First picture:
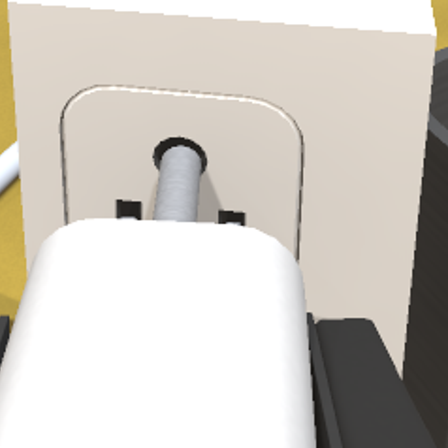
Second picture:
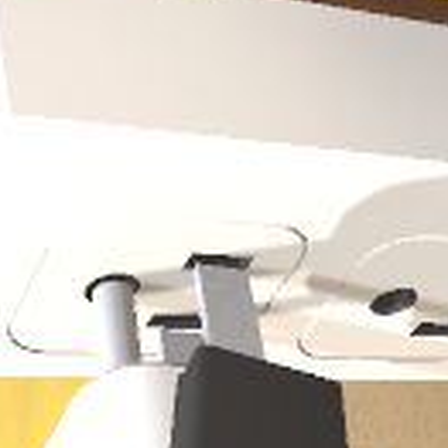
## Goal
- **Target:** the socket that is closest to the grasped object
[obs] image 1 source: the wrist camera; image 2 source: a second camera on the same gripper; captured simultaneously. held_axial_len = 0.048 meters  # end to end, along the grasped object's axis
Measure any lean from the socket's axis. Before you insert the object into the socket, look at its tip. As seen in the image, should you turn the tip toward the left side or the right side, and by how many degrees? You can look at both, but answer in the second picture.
The left side, 2.9 degrees
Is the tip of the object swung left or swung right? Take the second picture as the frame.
It's swung right.
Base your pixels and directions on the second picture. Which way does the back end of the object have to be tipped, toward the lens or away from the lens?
Away from the lens
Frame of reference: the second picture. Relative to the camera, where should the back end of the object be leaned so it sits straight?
Away from the camera
